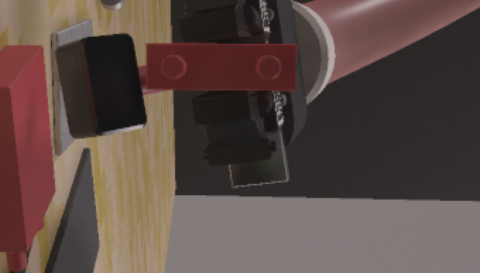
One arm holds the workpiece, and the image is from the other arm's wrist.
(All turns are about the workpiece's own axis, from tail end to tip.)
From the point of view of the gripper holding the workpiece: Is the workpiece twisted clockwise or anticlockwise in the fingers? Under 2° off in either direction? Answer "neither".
anticlockwise

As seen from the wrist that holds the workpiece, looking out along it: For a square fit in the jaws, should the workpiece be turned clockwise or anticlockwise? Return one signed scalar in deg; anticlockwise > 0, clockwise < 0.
-9.6
